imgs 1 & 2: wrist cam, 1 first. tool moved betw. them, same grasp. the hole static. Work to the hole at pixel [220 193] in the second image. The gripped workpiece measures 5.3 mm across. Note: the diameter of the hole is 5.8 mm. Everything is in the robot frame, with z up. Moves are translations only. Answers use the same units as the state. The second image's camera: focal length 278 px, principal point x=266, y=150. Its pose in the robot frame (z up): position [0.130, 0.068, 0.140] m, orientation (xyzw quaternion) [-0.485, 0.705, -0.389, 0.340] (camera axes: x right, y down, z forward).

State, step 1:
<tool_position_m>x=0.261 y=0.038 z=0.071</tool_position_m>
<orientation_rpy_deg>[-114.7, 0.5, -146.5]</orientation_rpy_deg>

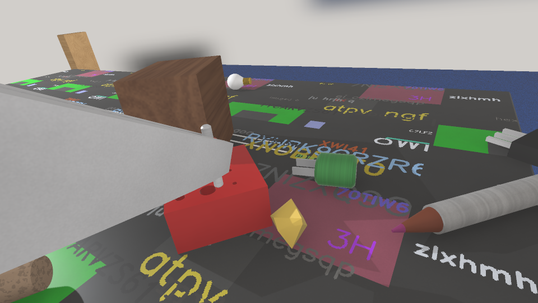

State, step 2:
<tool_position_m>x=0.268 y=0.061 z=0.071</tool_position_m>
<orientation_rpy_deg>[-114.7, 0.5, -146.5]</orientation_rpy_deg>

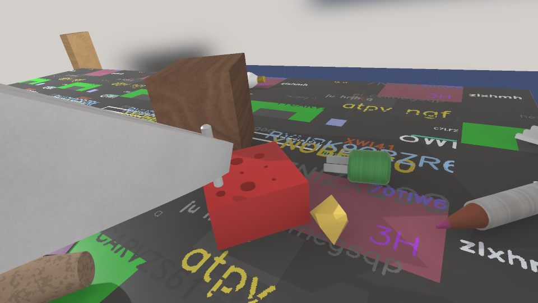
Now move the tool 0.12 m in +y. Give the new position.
x=0.268 y=0.181 z=0.071

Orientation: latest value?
[-114.7, 0.5, -146.5]

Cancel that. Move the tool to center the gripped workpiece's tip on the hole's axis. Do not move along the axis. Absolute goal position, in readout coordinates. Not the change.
x=0.268 y=0.061 z=0.071
